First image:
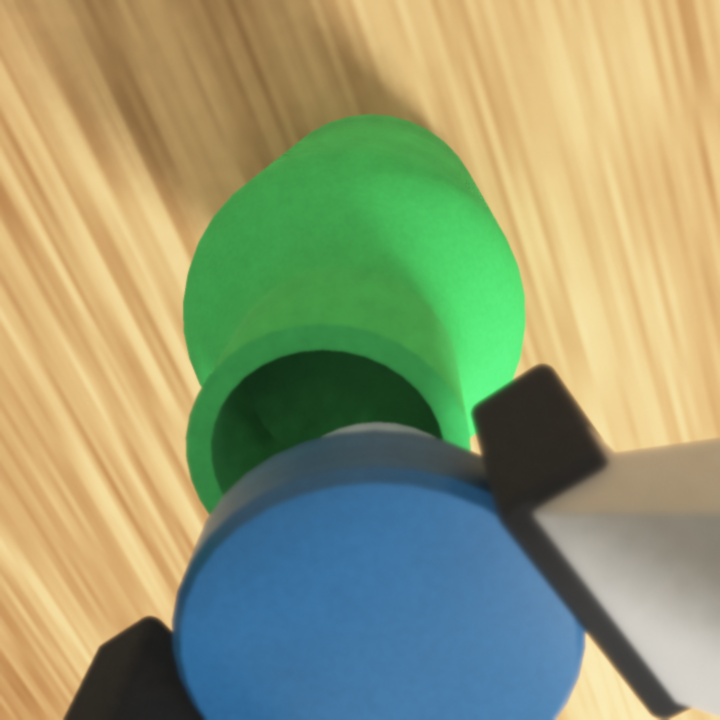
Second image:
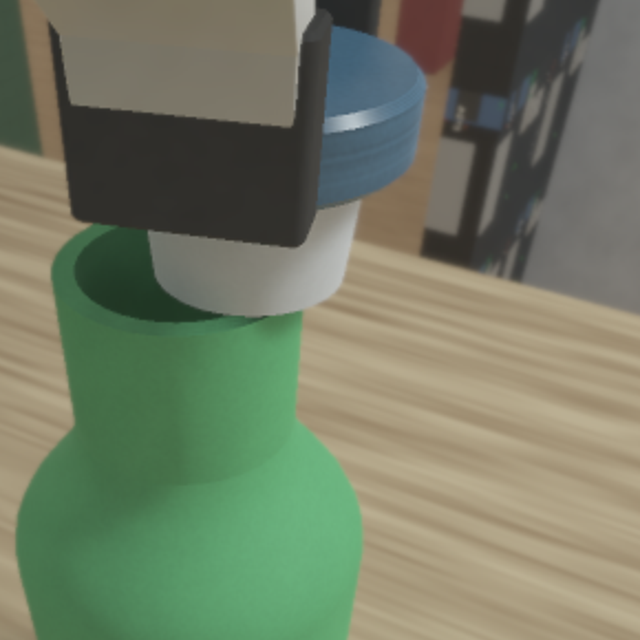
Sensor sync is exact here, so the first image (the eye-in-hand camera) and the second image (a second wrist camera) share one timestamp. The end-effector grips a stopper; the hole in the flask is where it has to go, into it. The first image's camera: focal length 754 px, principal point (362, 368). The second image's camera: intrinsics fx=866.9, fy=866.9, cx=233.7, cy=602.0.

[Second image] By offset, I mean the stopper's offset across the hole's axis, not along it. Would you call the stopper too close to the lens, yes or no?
Yes
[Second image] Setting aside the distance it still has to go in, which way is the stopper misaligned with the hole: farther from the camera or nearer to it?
Nearer
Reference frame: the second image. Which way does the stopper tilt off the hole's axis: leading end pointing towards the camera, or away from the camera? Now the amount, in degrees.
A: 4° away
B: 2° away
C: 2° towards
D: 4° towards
C
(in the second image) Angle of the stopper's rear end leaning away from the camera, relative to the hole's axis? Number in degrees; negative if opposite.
+2
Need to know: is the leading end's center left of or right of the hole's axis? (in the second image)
Right
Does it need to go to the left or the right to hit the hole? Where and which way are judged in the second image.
left
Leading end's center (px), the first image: (378, 515)
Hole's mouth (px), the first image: (327, 459)
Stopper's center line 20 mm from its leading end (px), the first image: (377, 632)
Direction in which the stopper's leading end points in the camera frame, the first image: [0.02, -0.36, 0.93]
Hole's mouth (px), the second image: (179, 265)
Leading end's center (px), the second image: (249, 267)
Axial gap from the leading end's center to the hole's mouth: 0.6 mm
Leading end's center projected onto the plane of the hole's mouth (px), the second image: (249, 272)
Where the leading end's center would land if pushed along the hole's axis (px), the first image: (378, 512)
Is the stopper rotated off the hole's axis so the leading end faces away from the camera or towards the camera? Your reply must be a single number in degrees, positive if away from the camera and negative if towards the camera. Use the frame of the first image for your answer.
+1
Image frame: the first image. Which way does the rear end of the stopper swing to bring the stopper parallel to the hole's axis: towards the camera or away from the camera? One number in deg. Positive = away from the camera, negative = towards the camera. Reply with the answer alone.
+1
